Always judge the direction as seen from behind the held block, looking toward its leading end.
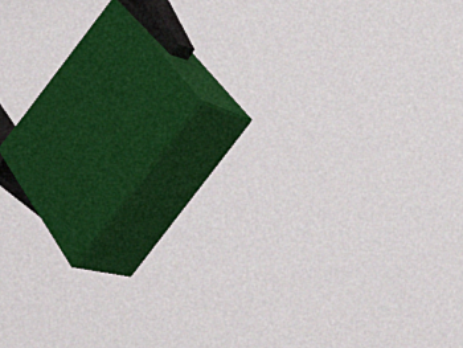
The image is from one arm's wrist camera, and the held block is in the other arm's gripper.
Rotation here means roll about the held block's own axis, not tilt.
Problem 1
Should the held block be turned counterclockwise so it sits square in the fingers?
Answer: no
